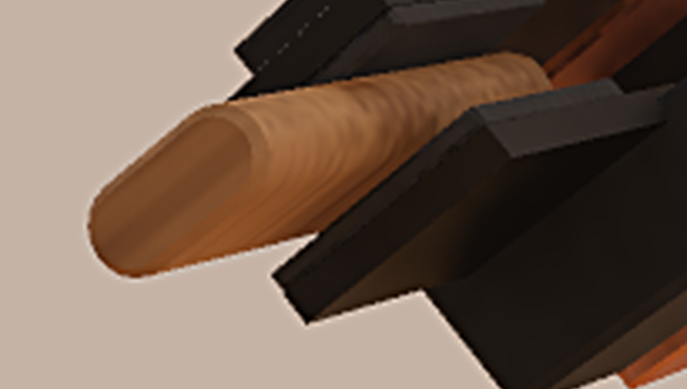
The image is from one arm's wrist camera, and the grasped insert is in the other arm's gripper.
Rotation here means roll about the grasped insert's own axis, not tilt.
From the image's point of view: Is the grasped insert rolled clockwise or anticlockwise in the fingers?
clockwise
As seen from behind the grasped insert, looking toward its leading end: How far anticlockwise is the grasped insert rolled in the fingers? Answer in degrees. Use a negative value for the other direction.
3
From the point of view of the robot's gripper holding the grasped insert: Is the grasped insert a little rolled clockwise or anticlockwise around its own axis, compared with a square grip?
anticlockwise
